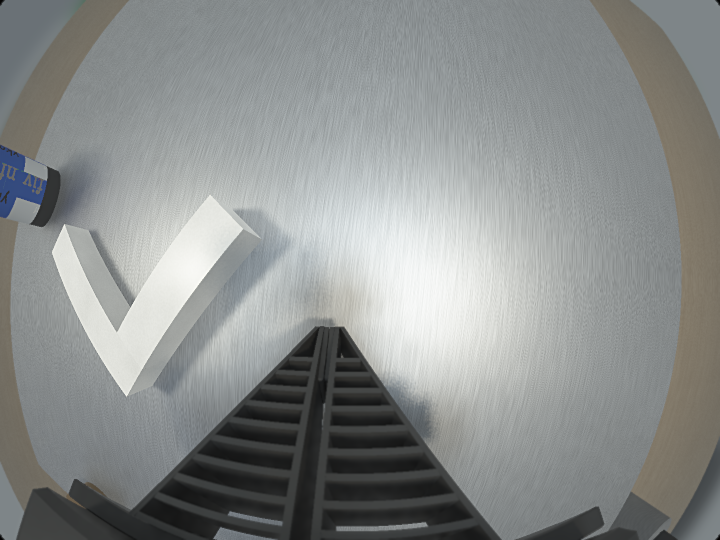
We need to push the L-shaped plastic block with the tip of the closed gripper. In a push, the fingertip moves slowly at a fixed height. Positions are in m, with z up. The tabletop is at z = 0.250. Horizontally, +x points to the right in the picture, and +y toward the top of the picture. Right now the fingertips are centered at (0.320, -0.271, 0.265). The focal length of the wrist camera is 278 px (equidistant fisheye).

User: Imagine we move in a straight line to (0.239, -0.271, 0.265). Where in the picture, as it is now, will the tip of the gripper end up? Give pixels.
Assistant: (150, 327)

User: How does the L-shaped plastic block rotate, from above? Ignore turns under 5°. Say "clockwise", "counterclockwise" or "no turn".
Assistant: no turn

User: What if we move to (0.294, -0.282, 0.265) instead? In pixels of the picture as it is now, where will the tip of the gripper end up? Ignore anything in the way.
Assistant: (261, 367)

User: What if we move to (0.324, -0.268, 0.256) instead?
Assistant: (341, 329)
